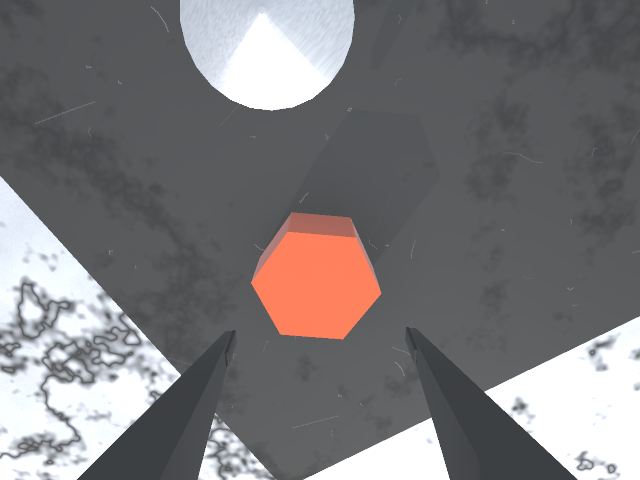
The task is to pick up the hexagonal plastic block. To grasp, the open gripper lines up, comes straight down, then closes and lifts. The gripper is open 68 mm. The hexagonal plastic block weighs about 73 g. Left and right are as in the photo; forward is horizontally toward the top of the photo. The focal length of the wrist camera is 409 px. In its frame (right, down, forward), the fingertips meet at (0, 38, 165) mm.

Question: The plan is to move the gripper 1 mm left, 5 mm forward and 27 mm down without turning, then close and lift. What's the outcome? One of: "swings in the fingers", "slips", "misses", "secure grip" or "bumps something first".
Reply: misses

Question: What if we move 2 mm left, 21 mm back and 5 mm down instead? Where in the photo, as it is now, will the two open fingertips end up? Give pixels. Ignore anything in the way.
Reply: (237, 370) and (395, 368)

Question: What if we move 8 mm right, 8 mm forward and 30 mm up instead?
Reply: (241, 365) and (449, 362)

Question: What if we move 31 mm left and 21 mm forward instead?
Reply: (151, 289) and (328, 286)

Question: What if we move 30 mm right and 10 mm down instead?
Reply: (312, 322) and (471, 319)

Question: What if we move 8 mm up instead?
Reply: (232, 347) and (409, 344)

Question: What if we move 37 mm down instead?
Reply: (249, 294) and (389, 291)

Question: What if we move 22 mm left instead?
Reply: (181, 336) and (351, 334)
